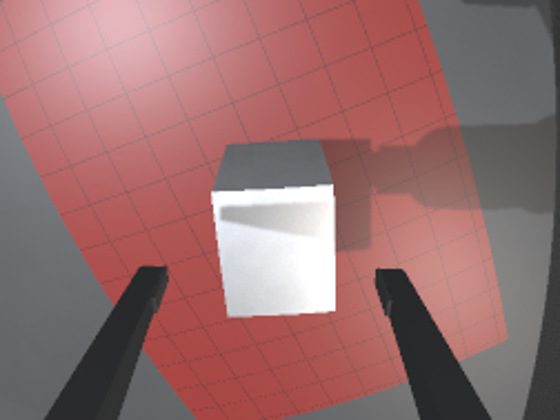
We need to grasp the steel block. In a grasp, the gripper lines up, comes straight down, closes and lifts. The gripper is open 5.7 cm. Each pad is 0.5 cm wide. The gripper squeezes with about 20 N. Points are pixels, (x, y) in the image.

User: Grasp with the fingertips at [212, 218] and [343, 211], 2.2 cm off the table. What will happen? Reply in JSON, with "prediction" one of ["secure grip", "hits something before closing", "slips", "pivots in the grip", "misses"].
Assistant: {"prediction": "secure grip"}
